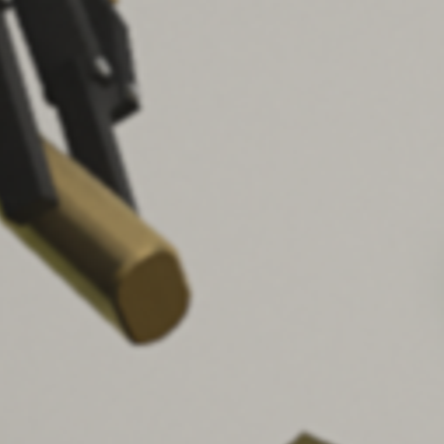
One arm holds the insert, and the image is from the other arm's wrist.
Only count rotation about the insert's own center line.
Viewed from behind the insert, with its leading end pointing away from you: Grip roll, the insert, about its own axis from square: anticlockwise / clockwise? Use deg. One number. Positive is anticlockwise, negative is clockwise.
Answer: 25
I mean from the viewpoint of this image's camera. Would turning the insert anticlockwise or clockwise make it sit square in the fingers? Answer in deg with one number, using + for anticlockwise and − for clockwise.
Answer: 25
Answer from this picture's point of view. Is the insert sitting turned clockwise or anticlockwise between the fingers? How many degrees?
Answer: 25 degrees clockwise
